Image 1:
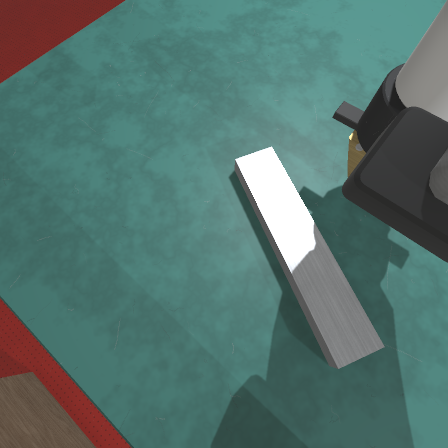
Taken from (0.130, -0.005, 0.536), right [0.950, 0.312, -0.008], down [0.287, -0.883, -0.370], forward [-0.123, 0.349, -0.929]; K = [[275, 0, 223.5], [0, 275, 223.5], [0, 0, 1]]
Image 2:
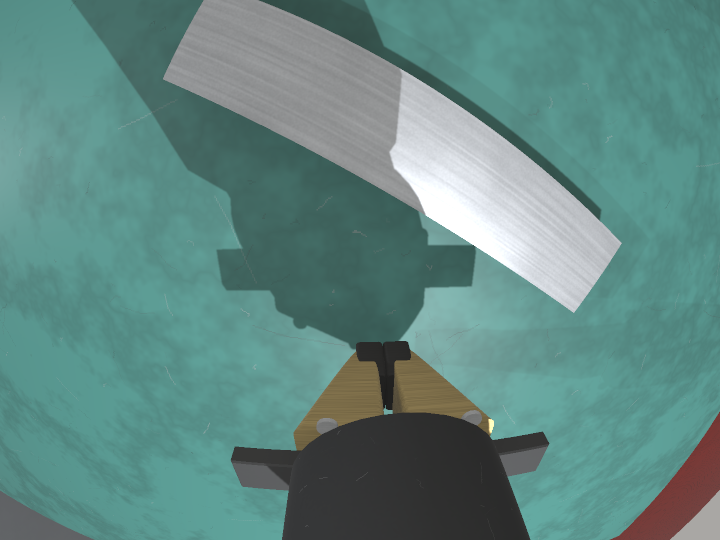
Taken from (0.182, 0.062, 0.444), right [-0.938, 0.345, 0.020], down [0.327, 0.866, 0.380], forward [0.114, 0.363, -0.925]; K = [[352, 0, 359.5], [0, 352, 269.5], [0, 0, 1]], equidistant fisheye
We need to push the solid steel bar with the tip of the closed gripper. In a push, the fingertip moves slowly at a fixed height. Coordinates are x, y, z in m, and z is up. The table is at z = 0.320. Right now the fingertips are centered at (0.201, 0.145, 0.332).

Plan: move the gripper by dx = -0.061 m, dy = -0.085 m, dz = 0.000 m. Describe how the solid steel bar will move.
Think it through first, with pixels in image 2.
The push goes from (381, 359) to (476, 86).
In image 2, it goes mostly up.
The center of mass is at (422, 149).
The push's line passes right of the center of mass.
Pushing up, right of the center of mass, turns it counterclockwise.
Answer: It slides, and turns counterclockwise by about 35° (seen from above).
